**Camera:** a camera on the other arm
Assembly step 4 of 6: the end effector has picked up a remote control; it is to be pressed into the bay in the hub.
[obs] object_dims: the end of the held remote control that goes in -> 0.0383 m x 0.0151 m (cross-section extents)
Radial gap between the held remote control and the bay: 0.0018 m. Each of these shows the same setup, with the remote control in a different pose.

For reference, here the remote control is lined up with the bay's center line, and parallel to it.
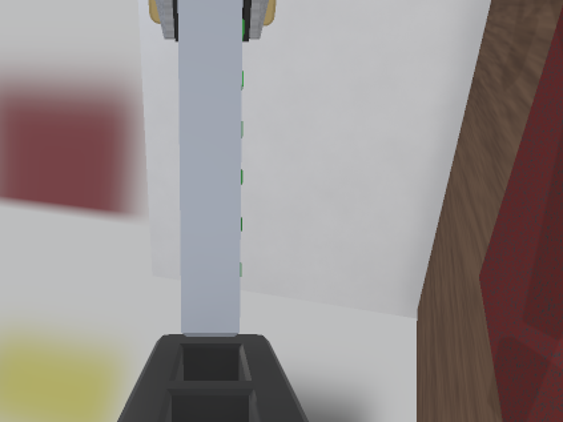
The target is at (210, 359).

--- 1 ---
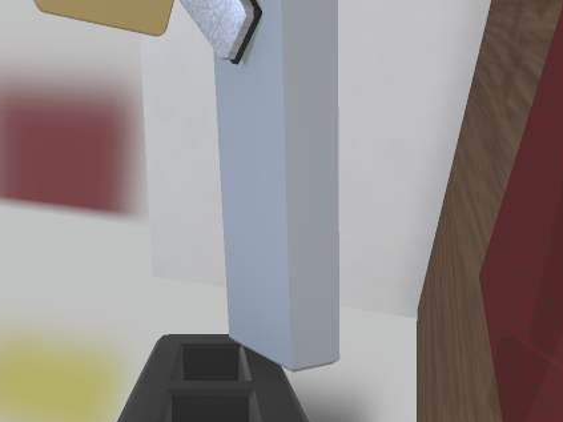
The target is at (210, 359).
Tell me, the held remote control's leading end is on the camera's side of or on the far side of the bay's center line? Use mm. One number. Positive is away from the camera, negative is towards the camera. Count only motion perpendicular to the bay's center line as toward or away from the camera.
+1.4
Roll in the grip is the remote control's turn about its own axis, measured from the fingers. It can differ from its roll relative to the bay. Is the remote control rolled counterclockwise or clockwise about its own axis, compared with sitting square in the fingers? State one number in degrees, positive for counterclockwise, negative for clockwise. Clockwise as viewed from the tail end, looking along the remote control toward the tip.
-7
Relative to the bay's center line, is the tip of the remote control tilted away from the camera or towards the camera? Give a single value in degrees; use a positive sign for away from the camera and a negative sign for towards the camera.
+4
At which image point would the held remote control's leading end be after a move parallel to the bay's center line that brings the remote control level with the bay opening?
(279, 359)

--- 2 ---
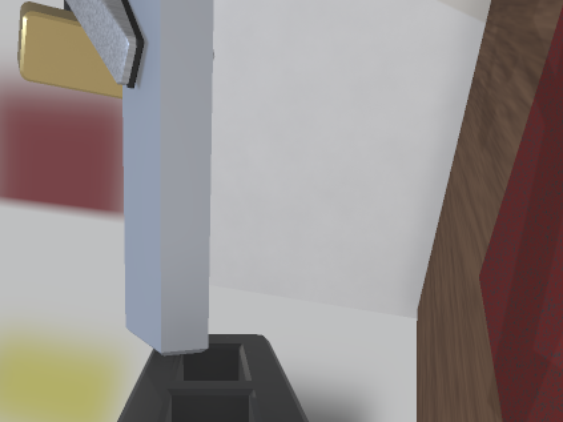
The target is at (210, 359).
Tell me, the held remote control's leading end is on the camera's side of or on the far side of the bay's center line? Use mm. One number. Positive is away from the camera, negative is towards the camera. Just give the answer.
+18.9
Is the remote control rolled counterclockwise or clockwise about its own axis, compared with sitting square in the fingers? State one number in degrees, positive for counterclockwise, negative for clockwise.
0
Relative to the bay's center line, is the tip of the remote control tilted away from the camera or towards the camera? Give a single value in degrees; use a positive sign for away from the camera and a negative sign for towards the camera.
+1
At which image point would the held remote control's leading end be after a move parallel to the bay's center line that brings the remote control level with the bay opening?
(163, 346)

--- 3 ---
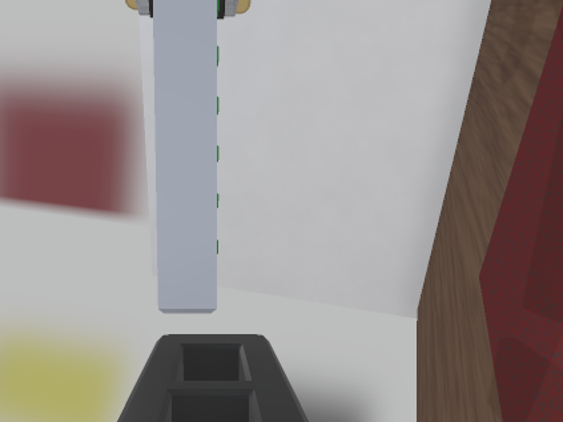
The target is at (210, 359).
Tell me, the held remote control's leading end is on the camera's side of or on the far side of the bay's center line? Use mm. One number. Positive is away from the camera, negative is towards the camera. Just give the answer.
+0.7
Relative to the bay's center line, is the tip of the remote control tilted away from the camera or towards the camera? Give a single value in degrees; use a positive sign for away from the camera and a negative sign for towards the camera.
0
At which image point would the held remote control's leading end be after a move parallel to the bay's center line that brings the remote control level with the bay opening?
(188, 359)

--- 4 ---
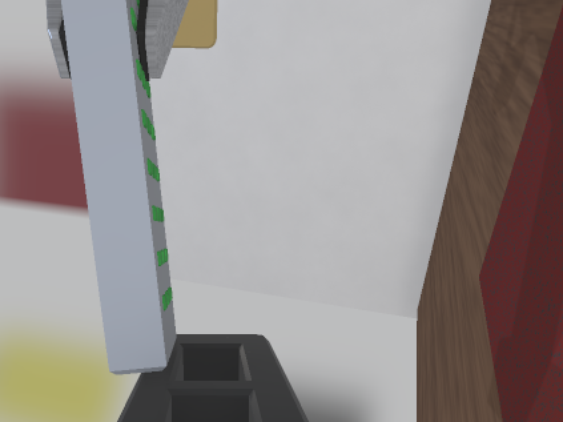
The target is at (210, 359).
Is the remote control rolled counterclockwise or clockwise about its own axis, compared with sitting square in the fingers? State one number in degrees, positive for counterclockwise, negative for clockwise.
0
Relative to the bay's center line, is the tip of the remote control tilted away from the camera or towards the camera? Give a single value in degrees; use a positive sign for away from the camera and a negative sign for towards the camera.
0
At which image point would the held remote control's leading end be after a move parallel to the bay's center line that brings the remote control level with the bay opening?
(147, 359)

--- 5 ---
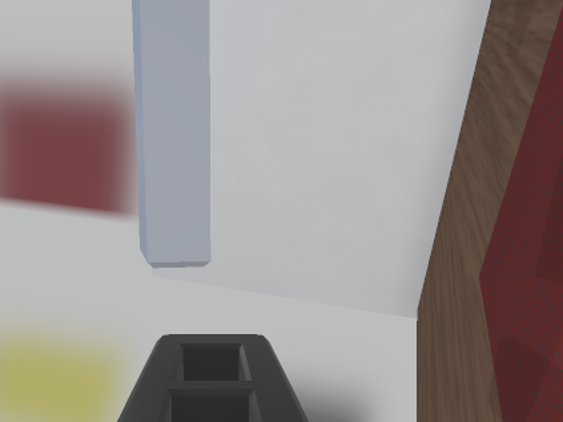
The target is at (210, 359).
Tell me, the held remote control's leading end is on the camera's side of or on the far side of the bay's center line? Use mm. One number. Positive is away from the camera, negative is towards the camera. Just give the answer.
-7.9
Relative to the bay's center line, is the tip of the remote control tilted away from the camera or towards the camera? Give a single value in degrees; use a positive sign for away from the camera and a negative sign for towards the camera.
+3
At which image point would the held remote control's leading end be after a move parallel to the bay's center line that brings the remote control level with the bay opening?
(172, 366)

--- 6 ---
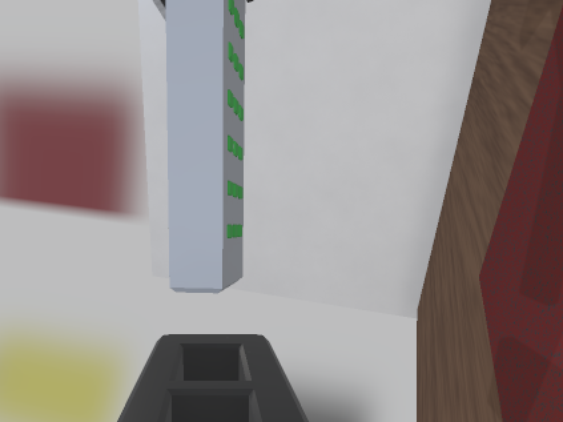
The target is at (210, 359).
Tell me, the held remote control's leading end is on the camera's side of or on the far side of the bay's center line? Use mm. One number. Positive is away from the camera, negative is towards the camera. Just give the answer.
+12.0
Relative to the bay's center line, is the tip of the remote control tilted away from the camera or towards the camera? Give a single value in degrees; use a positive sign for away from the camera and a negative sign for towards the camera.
0
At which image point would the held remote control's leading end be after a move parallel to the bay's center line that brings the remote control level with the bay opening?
(209, 350)
